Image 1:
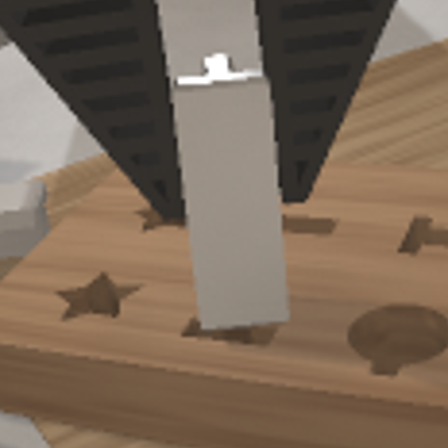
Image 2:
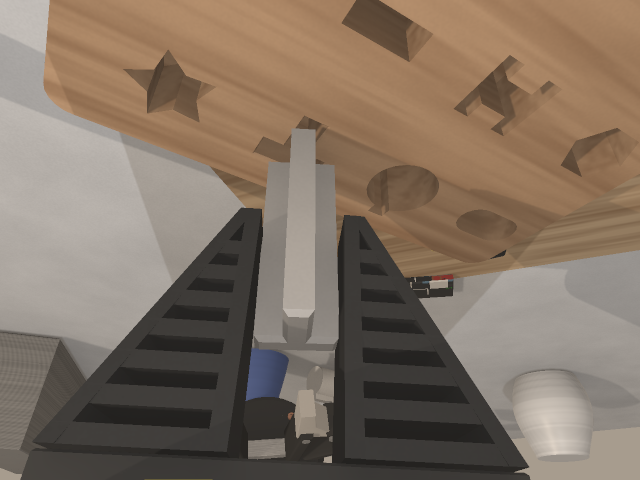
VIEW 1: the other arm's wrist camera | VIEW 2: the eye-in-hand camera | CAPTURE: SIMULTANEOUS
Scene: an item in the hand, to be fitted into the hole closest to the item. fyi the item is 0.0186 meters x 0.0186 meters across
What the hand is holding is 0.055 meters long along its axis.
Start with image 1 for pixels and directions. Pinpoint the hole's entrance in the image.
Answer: (239, 314)
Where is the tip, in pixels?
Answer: (242, 307)
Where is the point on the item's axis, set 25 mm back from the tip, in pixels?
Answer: (232, 204)
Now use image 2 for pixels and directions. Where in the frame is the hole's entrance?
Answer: (299, 145)
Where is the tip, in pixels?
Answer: (302, 152)
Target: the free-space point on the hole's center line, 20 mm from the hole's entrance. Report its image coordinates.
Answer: (295, 201)
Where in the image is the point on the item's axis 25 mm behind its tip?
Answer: (300, 222)
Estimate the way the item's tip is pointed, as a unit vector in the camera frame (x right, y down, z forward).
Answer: [0.00, -0.81, 0.59]
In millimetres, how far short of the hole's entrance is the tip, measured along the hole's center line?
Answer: 2 mm
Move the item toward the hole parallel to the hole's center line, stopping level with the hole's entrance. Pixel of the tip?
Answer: (302, 146)
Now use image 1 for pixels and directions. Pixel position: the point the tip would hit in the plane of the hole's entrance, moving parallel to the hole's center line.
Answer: (243, 315)
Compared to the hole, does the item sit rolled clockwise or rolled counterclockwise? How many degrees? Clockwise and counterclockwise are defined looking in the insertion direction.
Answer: 26 degrees counterclockwise
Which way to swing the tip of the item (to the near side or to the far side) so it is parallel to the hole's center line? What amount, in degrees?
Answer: 3 degrees to the far side
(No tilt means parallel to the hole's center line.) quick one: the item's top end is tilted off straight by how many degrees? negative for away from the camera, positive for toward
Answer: -3°
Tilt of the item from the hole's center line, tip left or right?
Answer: left
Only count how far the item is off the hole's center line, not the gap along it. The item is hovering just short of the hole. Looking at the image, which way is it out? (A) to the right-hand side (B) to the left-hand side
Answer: A
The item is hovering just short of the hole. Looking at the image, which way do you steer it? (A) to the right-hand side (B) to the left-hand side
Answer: B
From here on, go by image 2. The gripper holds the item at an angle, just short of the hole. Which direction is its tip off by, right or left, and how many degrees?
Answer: Left, 2 degrees
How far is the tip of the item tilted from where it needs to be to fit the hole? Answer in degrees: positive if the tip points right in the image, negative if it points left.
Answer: -2°
